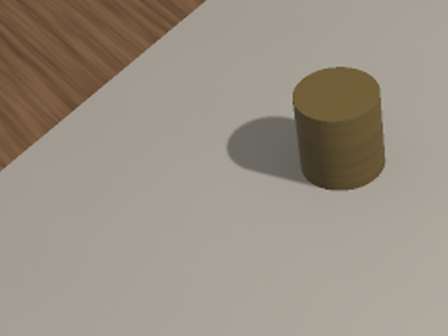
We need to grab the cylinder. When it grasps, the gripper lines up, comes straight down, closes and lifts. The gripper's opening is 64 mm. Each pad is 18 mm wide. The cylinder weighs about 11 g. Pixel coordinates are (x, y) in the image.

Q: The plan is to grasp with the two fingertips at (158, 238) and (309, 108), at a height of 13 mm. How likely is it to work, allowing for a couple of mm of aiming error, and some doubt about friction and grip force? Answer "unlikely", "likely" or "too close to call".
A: unlikely
